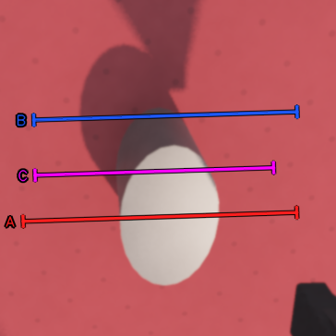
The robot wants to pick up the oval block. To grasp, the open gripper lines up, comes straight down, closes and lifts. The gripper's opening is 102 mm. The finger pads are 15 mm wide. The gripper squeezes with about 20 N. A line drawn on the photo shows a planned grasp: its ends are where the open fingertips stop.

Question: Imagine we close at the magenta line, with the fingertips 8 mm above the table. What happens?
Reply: It's held firmly, and lifts cleanly.
